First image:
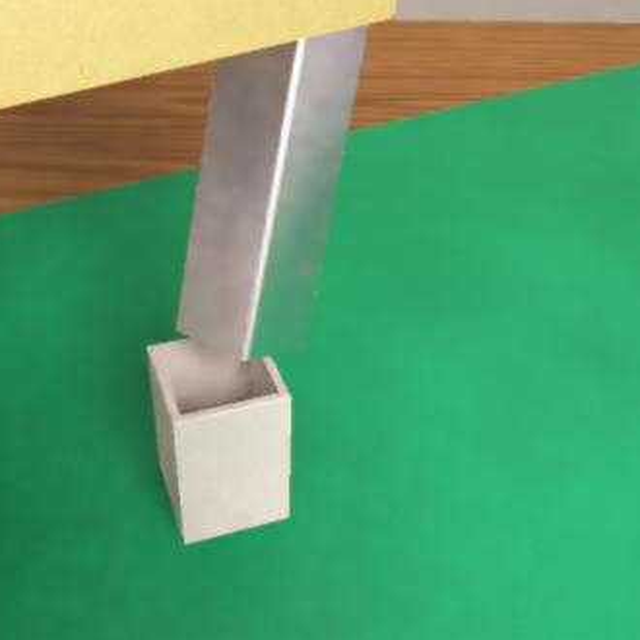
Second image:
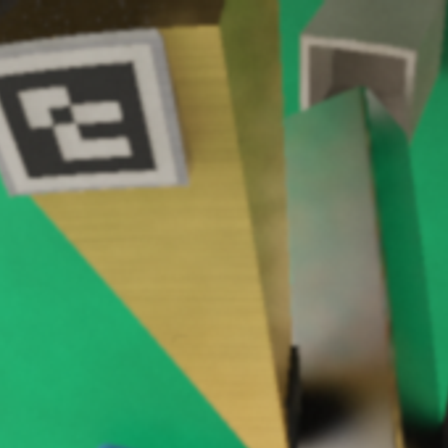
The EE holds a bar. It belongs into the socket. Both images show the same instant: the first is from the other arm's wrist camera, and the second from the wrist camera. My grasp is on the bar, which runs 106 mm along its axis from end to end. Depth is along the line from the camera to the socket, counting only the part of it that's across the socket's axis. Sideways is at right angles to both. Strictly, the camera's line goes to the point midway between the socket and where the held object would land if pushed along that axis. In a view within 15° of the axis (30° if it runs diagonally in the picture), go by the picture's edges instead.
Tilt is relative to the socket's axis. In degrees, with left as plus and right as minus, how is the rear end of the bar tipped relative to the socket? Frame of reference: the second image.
-23°
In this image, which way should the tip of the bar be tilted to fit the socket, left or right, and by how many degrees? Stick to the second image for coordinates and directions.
Right, 23 degrees
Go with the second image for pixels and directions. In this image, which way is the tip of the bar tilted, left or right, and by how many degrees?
Left, 23 degrees
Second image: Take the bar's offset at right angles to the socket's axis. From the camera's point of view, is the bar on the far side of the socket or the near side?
The far side
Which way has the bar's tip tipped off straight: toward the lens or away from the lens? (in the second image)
Toward the lens, by 9°.
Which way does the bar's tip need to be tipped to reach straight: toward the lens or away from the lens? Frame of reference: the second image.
Away from the lens, by 9°.
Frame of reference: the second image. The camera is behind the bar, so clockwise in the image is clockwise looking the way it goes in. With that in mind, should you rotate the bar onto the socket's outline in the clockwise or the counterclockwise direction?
Rotate it in the clockwise direction.
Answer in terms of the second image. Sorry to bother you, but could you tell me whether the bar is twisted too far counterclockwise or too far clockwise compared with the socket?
Counterclockwise
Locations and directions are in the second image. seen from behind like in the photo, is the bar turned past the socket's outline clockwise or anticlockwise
anticlockwise
